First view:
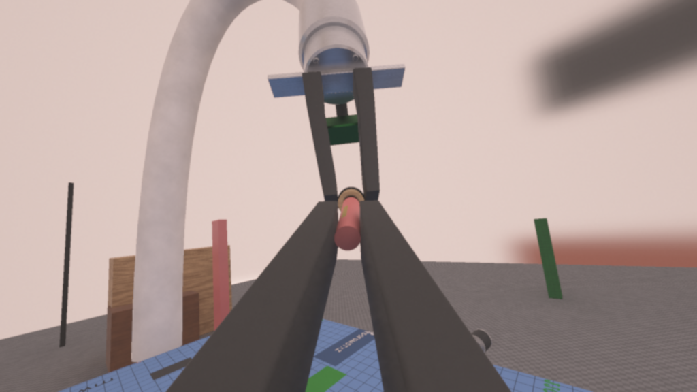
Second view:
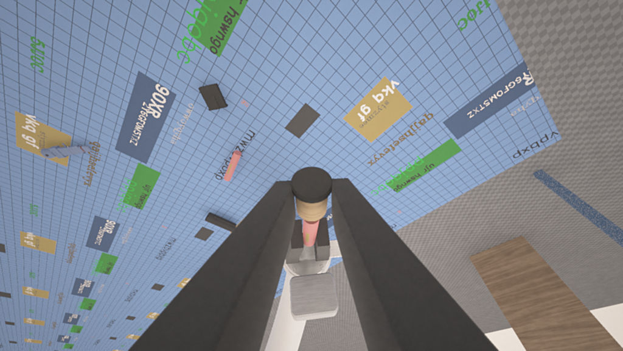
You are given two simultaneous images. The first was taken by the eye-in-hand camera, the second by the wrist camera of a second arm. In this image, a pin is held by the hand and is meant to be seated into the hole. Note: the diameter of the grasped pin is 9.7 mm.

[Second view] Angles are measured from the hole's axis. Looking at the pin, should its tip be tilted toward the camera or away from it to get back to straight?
away
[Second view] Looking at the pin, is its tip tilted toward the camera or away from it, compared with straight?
toward
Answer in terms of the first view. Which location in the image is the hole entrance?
[351, 203]
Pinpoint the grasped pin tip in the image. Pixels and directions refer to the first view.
[351, 205]
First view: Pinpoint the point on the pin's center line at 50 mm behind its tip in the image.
[347, 236]
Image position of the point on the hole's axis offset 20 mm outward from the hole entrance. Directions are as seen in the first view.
[351, 207]
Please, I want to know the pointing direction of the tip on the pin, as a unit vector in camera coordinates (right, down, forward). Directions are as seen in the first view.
[0.04, -0.19, 0.98]
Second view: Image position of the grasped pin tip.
[311, 216]
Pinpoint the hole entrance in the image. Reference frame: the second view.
[311, 207]
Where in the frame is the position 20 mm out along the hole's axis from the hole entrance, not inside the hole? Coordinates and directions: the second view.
[311, 224]
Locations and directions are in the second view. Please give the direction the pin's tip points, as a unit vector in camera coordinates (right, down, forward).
[0.04, -0.53, -0.85]
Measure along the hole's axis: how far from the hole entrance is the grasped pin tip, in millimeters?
10 mm
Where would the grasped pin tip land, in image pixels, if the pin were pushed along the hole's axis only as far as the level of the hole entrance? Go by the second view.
[311, 207]
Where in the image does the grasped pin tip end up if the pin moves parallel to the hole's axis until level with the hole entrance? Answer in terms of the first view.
[351, 203]
